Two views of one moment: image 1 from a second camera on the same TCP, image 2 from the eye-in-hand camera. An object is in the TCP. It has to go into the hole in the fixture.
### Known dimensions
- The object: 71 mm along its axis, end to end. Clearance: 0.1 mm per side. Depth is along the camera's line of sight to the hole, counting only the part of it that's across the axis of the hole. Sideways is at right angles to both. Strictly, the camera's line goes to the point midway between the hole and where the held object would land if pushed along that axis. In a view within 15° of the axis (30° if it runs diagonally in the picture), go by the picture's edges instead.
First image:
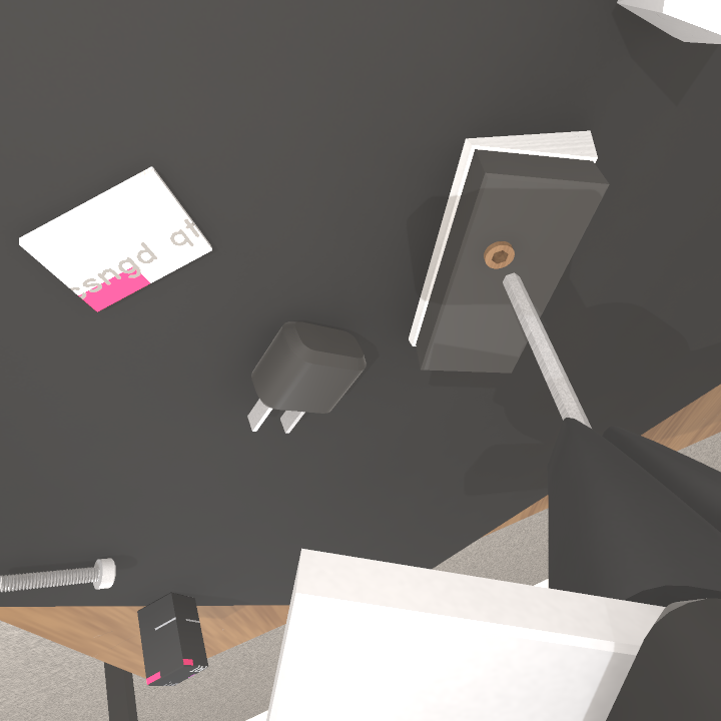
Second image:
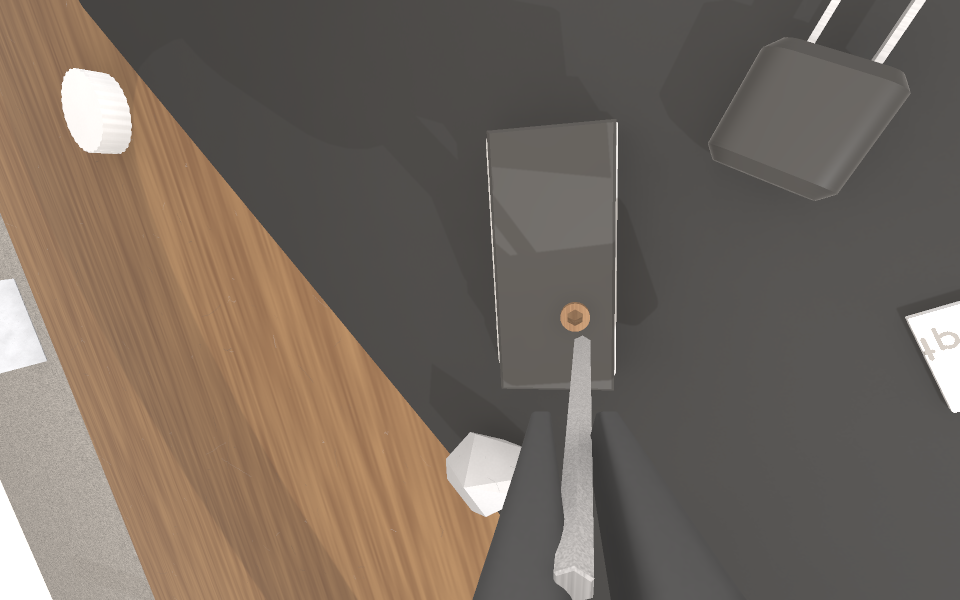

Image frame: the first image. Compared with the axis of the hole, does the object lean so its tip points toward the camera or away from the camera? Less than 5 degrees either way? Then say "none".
none
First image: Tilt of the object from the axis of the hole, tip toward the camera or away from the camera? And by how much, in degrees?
toward, 2 degrees
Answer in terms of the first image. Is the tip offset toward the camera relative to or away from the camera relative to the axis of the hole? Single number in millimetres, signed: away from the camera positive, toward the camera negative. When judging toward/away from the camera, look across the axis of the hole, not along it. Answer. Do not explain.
-3.3
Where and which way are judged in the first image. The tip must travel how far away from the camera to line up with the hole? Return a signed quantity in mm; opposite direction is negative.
3.3
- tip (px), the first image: (510, 278)
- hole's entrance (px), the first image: (499, 257)
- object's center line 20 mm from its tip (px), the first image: (537, 336)
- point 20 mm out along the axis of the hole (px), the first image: (519, 307)
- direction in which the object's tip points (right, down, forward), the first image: [-0.12, -0.75, 0.65]
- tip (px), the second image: (582, 343)
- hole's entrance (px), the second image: (575, 317)
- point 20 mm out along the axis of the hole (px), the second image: (576, 341)
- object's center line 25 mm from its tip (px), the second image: (580, 385)
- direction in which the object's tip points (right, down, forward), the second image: [0.22, -0.25, 0.94]
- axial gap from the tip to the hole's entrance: 12.7 mm
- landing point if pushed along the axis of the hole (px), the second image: (580, 328)
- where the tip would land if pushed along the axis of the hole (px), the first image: (498, 247)
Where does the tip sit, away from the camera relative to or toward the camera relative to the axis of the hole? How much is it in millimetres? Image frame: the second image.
away, 3.1 mm
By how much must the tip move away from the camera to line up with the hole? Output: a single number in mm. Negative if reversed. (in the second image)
-3.1
